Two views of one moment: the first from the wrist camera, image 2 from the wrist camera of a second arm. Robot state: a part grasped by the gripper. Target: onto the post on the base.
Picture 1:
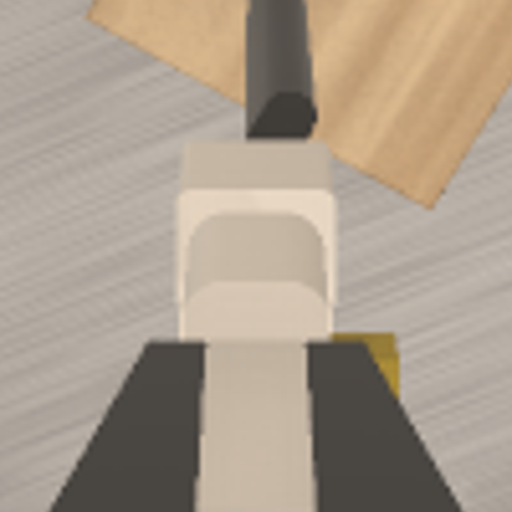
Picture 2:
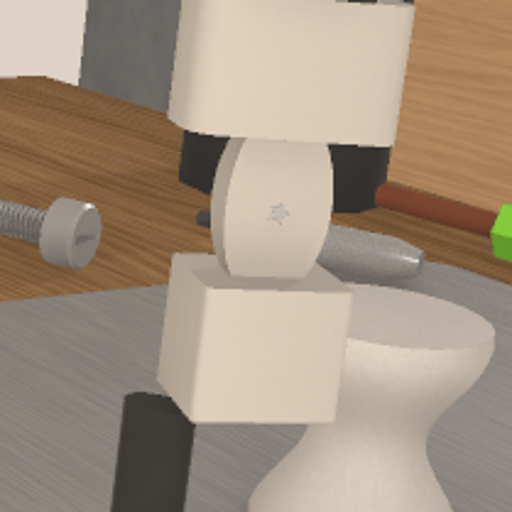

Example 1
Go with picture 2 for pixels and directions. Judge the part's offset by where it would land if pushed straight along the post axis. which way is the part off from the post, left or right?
right
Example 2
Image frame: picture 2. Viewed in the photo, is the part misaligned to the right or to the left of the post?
Right
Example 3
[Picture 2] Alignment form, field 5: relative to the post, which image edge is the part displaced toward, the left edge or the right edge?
Right edge
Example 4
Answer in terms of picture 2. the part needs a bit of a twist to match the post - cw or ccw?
cw
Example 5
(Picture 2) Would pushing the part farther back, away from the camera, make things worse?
Yes
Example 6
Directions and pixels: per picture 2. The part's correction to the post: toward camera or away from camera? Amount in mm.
Toward camera, 0.7 mm.
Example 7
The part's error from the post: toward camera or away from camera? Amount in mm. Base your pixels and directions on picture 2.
Away from camera, 0.7 mm.
